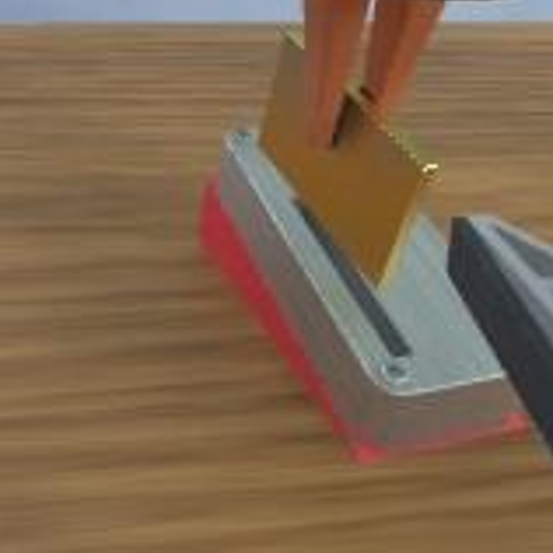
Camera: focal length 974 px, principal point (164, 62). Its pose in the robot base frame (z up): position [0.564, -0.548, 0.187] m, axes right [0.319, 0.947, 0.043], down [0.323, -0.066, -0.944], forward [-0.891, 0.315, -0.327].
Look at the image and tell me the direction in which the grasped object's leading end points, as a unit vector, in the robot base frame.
[-0.26, -0.03, -0.96]
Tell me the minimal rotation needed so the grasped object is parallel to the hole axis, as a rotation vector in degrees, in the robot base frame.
[1, -3, 0]
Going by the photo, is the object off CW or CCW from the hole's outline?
It's off 9° CCW.
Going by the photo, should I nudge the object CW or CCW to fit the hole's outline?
Nudge it 9° CW.
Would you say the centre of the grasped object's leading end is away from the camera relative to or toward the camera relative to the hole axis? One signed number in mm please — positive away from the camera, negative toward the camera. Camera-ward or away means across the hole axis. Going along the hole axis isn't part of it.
8
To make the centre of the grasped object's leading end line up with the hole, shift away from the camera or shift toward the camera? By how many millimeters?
toward, 8 mm
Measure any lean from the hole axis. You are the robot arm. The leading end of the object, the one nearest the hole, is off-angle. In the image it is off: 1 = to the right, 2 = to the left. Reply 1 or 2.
2
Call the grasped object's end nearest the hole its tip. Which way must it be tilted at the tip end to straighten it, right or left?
right
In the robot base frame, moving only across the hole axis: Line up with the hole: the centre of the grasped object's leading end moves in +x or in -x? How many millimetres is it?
+x, 13 mm
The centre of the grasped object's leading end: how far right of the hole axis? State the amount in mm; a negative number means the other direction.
-11
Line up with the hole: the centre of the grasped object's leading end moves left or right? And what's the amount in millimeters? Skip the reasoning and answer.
right, 11 mm
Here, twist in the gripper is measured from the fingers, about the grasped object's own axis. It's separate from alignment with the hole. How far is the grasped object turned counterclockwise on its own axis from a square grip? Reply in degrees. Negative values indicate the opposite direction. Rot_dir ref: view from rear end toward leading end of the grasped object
8
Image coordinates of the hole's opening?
(345, 268)
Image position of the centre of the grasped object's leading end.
(317, 211)
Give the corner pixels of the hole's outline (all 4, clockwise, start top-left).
(288, 197), (307, 195), (414, 354), (392, 358)
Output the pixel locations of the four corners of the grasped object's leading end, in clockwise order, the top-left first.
(256, 145), (267, 143), (388, 288), (376, 292)
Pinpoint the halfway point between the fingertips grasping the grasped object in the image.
(341, 142)
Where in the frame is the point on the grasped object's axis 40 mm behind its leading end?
(354, 94)
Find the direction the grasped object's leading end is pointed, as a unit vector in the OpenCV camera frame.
[-0.15, 0.83, 0.54]
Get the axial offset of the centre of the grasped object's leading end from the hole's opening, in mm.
10 mm
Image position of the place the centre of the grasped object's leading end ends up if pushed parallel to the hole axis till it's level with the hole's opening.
(310, 239)
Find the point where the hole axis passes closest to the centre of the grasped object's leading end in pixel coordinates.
(353, 240)
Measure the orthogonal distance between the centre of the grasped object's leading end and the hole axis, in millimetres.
14 mm
